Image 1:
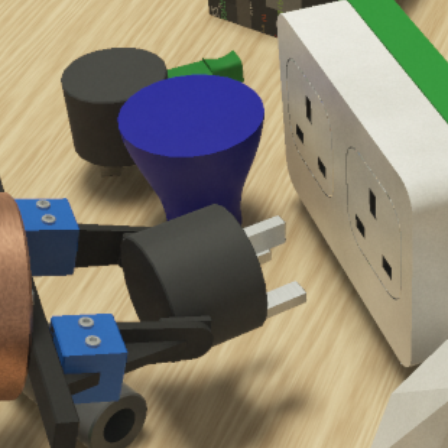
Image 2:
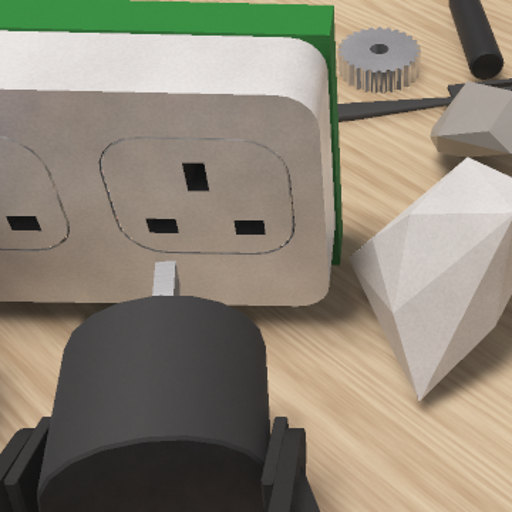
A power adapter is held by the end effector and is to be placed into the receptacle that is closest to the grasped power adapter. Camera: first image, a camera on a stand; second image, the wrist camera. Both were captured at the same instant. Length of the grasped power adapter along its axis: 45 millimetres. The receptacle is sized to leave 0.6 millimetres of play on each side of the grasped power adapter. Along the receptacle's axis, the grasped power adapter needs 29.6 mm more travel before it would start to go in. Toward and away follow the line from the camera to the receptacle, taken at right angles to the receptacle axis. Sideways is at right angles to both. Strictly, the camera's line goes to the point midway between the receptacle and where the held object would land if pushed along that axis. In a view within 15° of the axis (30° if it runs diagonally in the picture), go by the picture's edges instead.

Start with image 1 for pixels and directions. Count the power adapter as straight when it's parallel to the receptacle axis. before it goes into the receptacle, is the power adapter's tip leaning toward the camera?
no

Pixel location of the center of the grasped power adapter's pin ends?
(283, 247)

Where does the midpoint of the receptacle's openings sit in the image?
(373, 223)

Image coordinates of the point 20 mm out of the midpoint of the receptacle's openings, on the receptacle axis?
(312, 239)

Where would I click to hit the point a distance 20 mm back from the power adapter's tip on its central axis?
(225, 270)

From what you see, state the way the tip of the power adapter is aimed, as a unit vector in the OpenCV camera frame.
[0.85, -0.36, 0.40]

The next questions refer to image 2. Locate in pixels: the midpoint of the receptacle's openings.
(200, 199)

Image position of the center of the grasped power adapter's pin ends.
(172, 296)

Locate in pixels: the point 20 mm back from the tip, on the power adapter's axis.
(167, 375)

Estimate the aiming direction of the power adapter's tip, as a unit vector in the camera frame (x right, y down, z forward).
[-0.18, -0.63, 0.75]

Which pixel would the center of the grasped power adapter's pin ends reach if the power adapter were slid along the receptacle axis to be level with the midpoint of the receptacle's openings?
(200, 199)

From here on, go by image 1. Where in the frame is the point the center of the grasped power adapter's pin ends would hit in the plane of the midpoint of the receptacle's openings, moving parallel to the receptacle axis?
(373, 223)

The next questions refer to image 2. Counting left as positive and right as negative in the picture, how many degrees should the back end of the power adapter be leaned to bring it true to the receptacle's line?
10°

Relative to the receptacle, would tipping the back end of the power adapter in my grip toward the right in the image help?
No

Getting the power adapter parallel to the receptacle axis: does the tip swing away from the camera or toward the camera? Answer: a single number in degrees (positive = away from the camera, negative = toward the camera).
-4

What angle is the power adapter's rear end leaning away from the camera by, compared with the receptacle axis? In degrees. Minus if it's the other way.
-4
